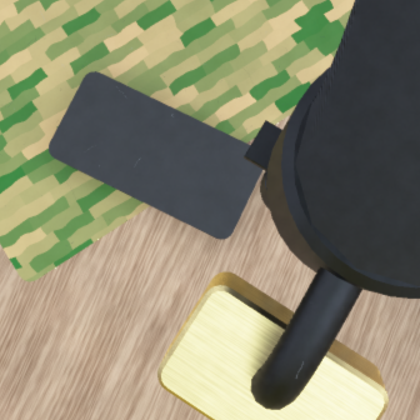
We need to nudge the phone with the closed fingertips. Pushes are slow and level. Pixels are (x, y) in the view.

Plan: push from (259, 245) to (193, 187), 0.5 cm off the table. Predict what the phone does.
It slides along with almost no turn.
